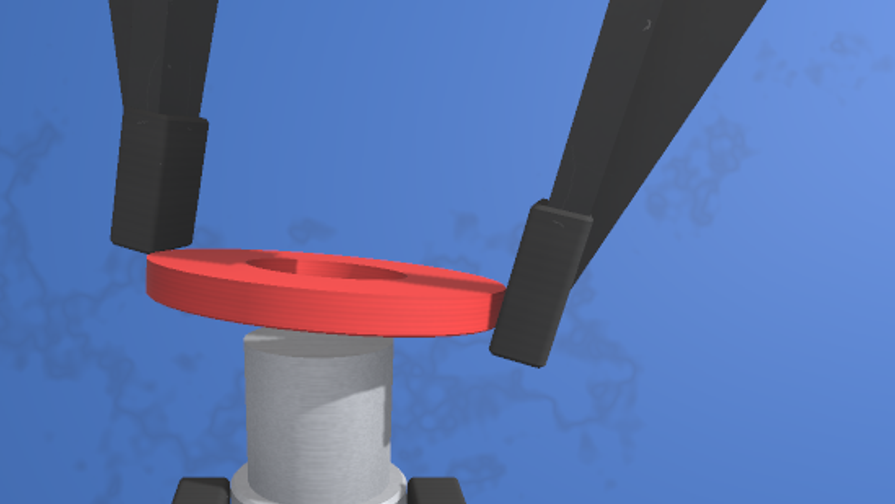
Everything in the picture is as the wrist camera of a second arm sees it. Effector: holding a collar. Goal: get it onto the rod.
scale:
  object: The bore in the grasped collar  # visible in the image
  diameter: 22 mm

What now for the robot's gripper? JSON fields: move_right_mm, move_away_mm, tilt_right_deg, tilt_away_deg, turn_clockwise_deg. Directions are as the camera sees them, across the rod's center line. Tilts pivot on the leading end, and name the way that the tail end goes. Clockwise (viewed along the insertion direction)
{"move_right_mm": -0.7, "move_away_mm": -4.0, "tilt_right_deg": -5, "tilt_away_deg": -3, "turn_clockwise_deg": 0}

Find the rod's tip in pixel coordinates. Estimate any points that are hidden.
[318, 338]

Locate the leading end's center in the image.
[323, 302]

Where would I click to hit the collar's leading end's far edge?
[322, 282]

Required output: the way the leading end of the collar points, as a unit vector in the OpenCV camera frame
[-0.08, 0.96, 0.25]

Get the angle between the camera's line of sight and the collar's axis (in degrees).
82

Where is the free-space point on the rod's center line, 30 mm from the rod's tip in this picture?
[318, 97]

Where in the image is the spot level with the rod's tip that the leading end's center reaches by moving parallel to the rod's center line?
[323, 331]
